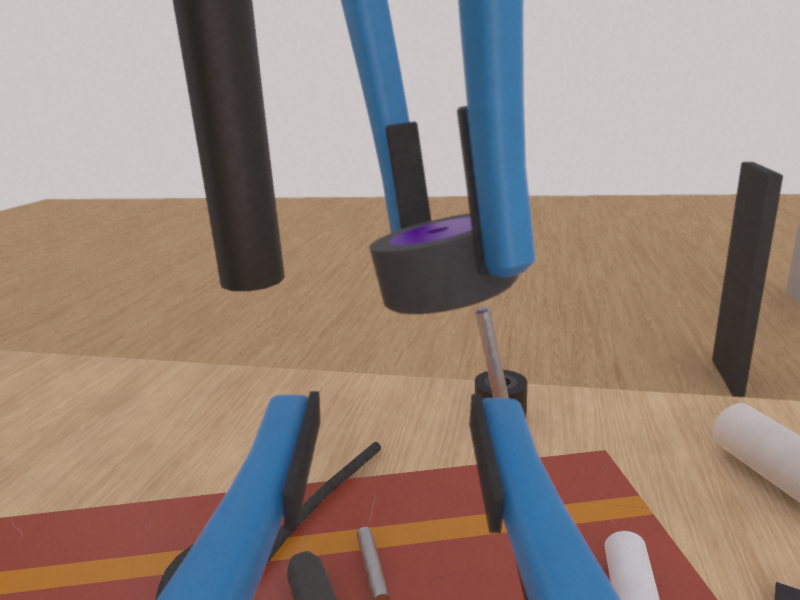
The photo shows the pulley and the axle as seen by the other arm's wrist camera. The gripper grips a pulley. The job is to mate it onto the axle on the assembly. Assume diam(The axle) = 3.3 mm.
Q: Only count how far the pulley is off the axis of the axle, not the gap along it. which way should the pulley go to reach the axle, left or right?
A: right
